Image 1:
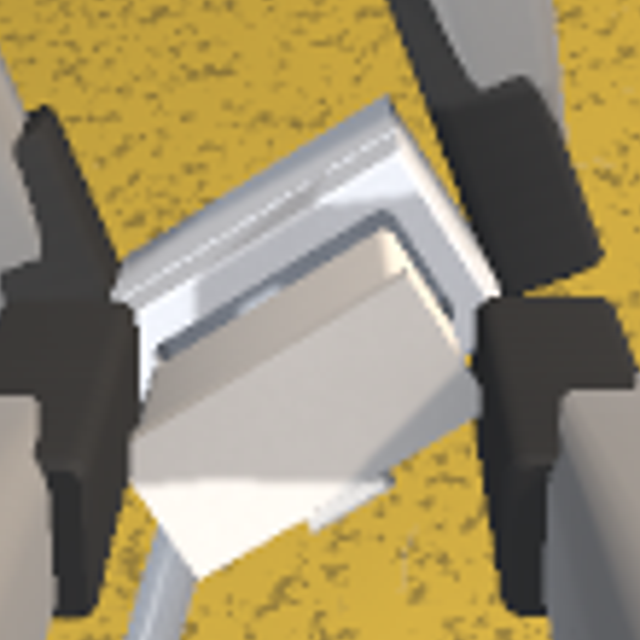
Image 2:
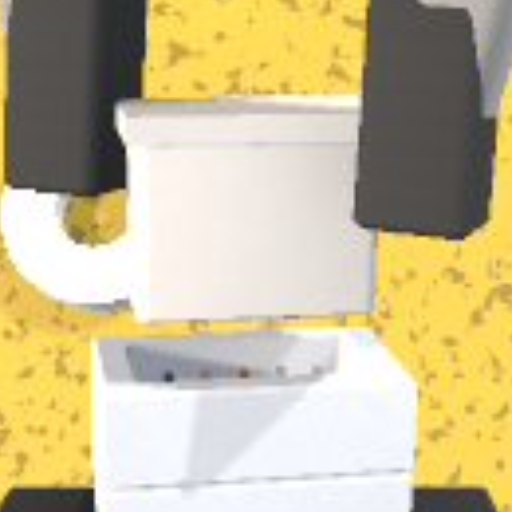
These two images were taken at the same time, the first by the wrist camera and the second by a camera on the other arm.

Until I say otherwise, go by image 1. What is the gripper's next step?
It's lined up and straight, so guide it straight in.
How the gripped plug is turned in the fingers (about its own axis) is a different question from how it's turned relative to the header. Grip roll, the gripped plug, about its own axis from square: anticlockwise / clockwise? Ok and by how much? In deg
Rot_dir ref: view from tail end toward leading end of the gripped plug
Anticlockwise, 31°
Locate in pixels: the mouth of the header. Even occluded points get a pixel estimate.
(303, 335)
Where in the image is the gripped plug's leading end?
(301, 354)
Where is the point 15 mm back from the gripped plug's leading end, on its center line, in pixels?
(301, 429)
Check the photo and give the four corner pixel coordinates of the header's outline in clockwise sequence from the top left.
(146, 351), (387, 203), (460, 318), (221, 461)
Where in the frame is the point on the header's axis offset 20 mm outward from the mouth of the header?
(302, 433)
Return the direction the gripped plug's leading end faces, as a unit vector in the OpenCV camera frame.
[0.01, -0.20, 0.98]
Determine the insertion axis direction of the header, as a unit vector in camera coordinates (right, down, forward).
[0.01, -0.20, 0.98]
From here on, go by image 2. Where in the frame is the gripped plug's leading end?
(249, 304)
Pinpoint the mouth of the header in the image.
(247, 357)
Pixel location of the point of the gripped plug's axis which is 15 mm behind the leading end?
(251, 110)
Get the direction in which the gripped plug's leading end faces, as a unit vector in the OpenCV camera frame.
[-0.02, 0.94, 0.35]
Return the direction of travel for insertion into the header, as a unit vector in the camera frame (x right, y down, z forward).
[-0.02, 0.94, 0.35]
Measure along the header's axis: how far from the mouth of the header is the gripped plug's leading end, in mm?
4.3 mm
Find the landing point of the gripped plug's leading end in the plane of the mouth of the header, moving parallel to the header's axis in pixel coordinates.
(248, 357)
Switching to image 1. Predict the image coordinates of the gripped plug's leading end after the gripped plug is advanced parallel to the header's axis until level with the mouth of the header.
(301, 335)
